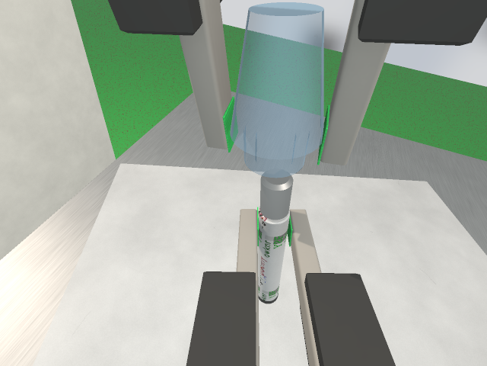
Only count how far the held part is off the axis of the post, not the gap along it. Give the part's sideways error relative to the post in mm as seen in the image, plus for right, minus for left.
-1.7 mm
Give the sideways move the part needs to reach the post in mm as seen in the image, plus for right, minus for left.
+1.7 mm
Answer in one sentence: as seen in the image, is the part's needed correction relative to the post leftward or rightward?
Its needed correction is rightward.
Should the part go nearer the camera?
No
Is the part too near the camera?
Yes
